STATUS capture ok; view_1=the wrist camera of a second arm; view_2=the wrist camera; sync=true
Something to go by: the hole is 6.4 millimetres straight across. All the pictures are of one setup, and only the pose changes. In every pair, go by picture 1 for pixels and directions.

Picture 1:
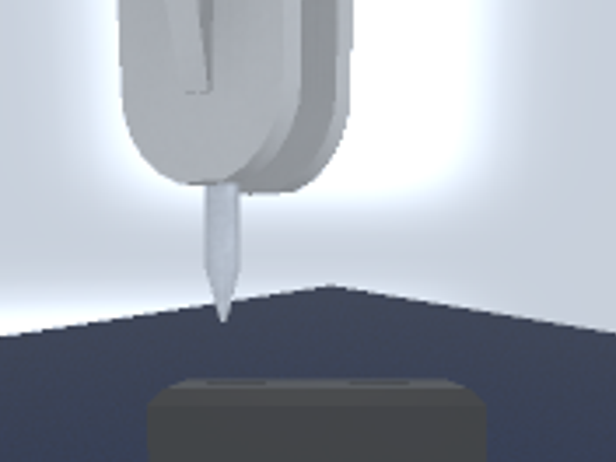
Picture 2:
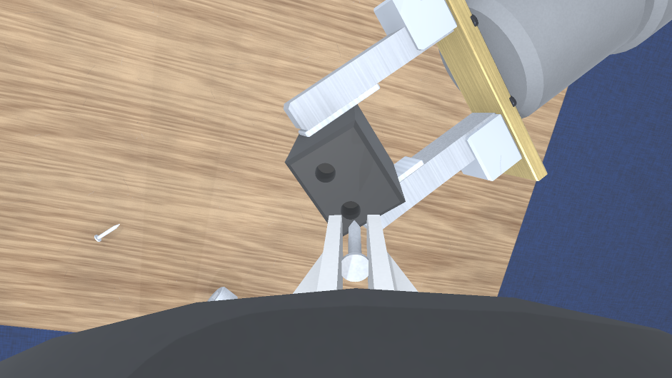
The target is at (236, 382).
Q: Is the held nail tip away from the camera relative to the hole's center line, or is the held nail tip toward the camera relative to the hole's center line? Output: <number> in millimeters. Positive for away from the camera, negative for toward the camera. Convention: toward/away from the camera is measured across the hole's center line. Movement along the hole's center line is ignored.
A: -0.4
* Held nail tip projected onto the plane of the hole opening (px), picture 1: (224, 382)

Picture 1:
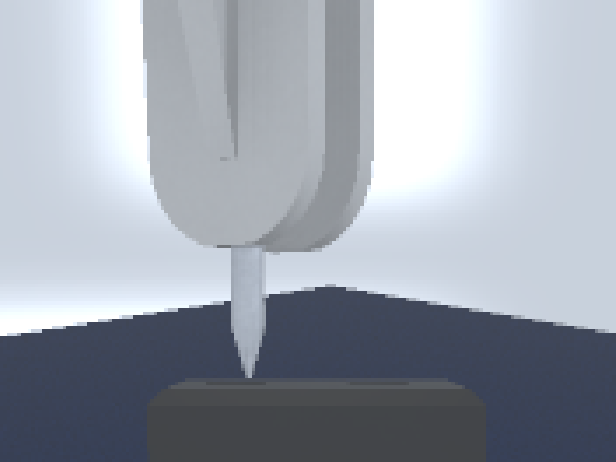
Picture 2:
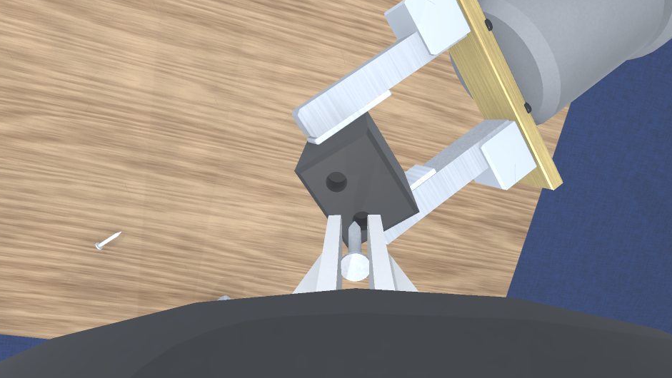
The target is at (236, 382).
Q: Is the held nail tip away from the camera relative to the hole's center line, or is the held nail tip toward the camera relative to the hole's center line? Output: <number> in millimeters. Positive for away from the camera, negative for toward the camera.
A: +2.0
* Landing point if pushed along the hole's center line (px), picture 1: (249, 381)

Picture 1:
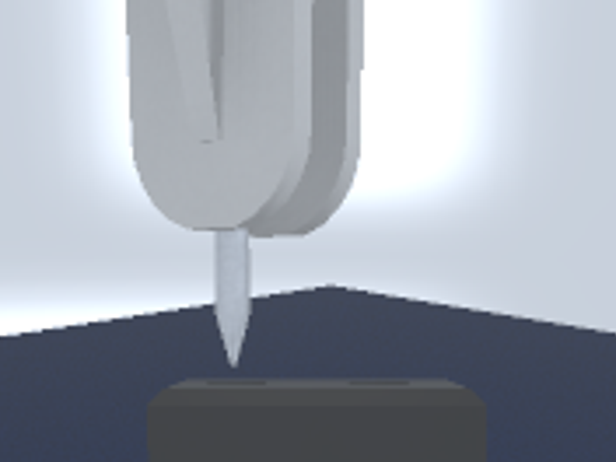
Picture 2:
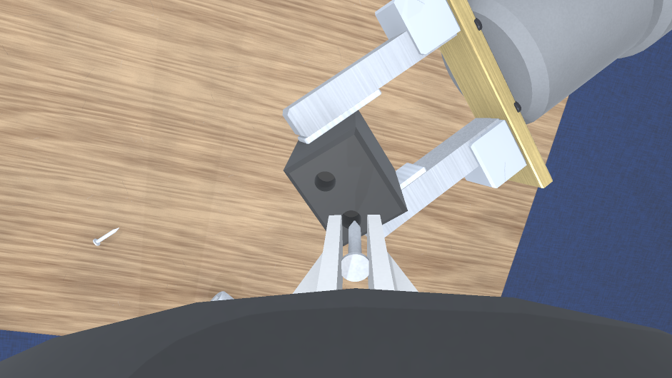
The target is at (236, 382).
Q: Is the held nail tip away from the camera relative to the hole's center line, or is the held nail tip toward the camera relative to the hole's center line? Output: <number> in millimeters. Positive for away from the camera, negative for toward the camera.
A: -1.0
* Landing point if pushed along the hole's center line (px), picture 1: (233, 382)

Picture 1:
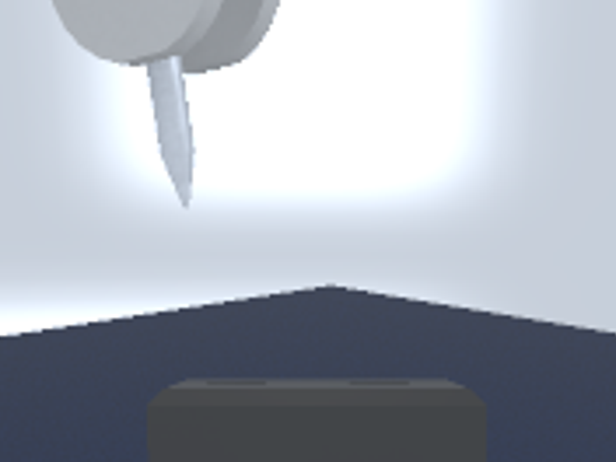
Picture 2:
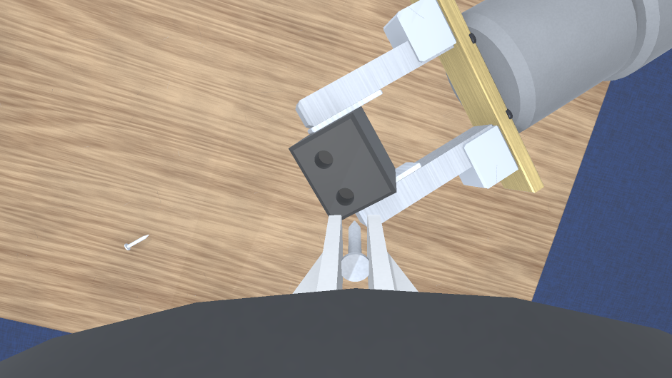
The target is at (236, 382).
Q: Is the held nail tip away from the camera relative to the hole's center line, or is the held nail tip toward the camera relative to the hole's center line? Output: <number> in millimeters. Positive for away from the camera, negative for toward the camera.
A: -2.3
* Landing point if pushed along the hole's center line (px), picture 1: (189, 383)

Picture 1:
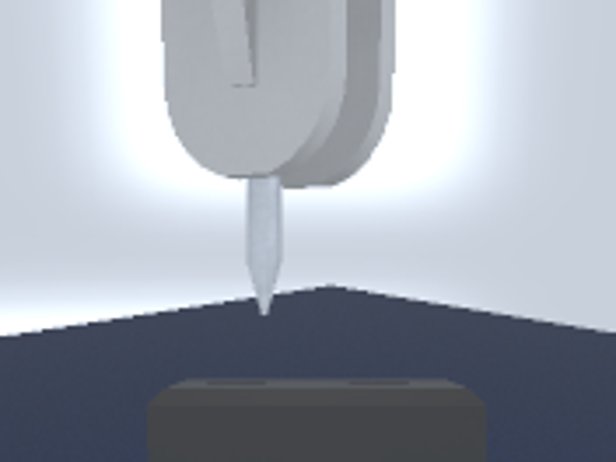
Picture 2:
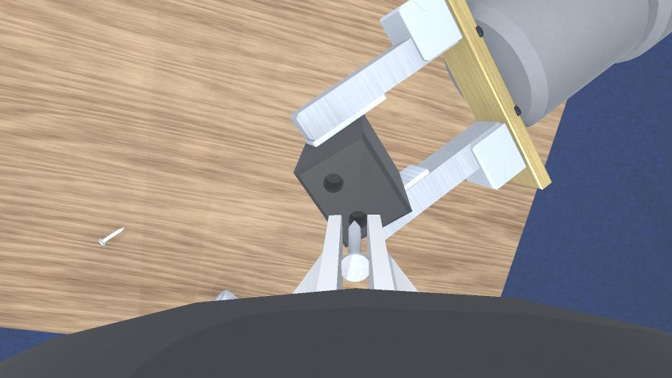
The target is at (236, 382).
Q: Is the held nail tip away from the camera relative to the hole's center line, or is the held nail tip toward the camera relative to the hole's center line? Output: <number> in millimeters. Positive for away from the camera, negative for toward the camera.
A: -0.6
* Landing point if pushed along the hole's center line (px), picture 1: (264, 382)

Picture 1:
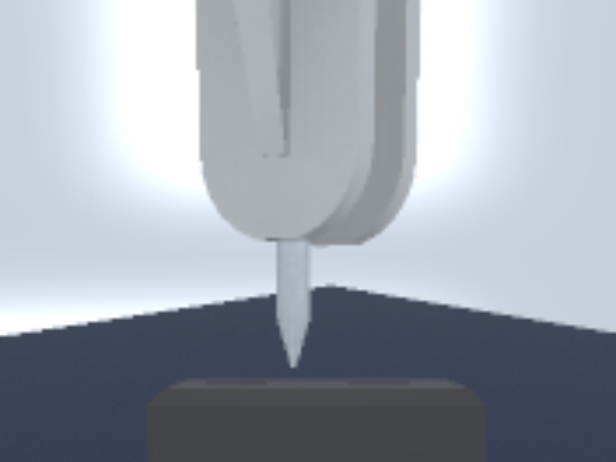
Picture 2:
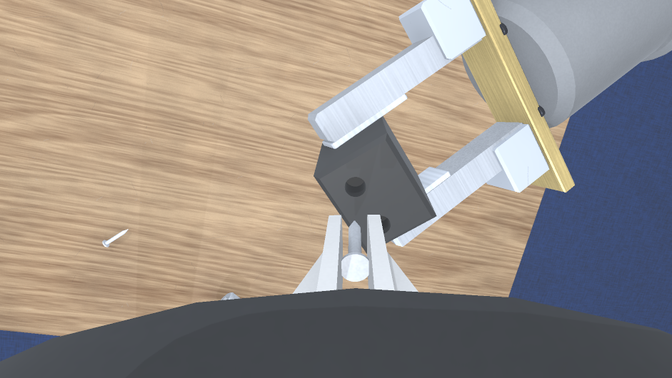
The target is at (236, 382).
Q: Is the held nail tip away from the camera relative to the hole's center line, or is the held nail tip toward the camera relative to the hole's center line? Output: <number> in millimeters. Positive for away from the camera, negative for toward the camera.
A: +5.5
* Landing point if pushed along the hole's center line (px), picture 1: (293, 379)
